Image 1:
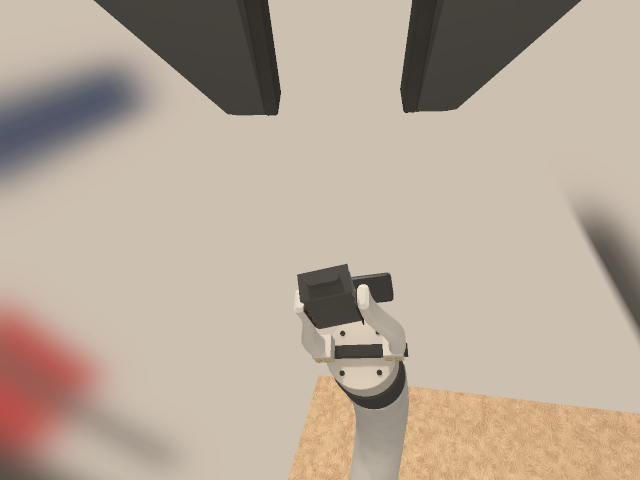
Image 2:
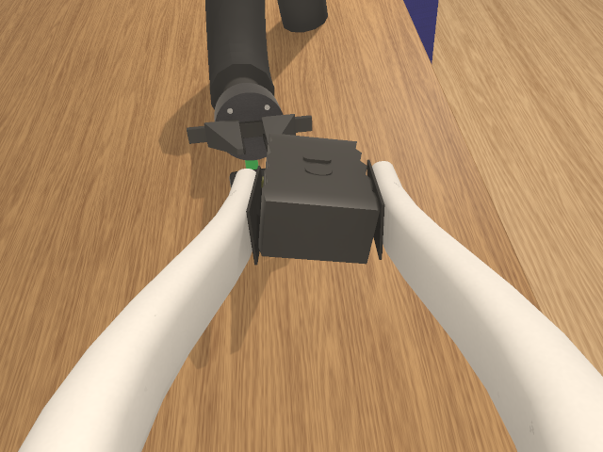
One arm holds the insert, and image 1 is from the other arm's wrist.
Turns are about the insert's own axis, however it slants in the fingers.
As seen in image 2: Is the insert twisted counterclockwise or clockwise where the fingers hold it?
Clockwise
